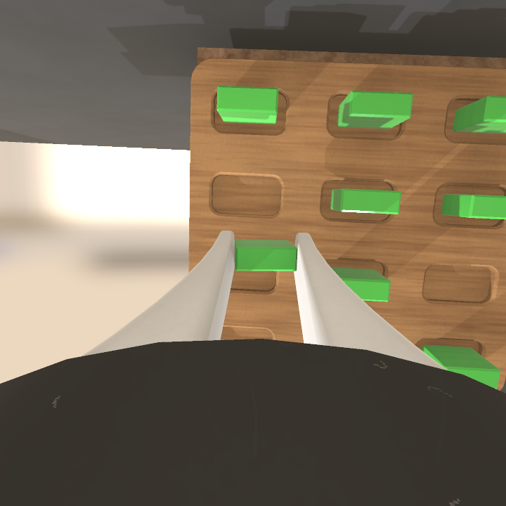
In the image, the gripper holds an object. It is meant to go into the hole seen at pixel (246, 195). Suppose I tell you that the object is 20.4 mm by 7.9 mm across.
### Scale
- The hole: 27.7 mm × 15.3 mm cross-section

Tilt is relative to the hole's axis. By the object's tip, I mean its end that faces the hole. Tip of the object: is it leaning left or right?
Left.
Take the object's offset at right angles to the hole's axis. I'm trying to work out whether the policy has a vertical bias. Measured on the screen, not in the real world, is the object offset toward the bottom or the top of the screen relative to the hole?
Bottom
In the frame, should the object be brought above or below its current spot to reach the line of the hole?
Above
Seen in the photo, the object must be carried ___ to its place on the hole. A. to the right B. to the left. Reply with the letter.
B
